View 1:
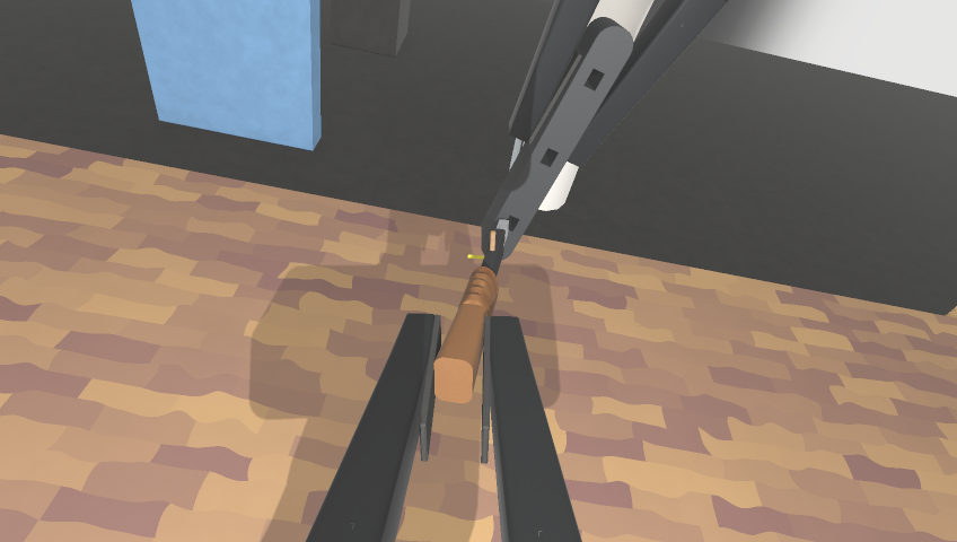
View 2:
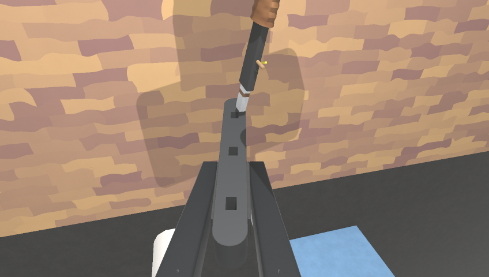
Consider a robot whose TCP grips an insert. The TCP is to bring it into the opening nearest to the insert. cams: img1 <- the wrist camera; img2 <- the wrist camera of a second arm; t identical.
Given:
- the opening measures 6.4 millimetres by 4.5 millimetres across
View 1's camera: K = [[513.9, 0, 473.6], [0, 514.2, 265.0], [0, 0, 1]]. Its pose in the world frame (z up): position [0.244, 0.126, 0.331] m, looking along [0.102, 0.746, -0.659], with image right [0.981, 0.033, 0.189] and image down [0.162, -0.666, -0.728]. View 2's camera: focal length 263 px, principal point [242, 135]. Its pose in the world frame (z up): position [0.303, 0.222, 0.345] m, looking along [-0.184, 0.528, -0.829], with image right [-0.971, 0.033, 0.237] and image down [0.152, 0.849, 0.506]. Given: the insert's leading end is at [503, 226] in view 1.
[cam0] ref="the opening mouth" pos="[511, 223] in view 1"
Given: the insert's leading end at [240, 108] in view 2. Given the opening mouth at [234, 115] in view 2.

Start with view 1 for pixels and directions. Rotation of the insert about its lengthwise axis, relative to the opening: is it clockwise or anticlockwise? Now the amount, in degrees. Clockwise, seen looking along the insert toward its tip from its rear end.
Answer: anticlockwise, 23.8 deg
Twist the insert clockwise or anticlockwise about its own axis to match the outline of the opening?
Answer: clockwise
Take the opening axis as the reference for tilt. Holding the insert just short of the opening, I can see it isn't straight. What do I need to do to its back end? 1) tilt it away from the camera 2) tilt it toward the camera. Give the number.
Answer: 1
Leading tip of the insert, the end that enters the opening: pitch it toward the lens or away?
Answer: Toward the lens
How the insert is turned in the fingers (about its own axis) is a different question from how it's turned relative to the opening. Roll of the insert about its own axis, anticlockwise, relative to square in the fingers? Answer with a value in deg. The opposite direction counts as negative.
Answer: -0.4
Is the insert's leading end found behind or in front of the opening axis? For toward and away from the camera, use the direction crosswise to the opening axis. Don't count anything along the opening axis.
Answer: in front
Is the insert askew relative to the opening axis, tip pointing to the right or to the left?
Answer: right
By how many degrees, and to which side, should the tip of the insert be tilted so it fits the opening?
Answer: 9.2° to the left
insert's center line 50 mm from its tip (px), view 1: [483, 289]
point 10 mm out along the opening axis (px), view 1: [512, 236]
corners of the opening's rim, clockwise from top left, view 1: [509, 215], [519, 219], [512, 231], [502, 227]
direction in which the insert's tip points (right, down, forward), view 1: [0.18, -0.46, 0.87]
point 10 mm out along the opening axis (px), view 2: [234, 100]
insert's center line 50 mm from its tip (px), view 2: [262, 20]
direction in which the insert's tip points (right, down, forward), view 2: [-0.20, 0.74, 0.64]
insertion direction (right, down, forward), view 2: [0.00, 0.77, 0.64]
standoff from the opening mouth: 4.2 mm
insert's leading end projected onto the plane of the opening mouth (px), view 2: [240, 114]
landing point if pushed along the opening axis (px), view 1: [503, 220]
